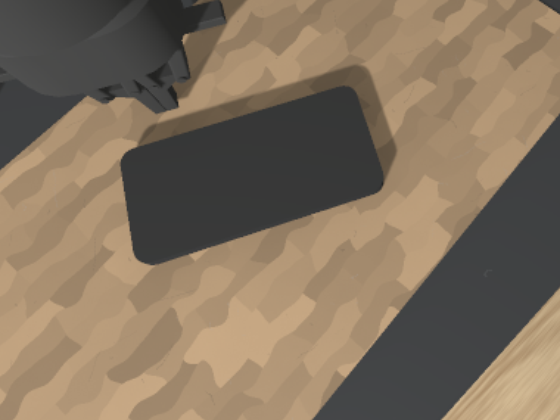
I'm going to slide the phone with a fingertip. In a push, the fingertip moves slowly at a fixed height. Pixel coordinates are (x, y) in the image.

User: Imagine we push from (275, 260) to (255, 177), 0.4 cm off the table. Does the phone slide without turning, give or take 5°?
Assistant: Yes
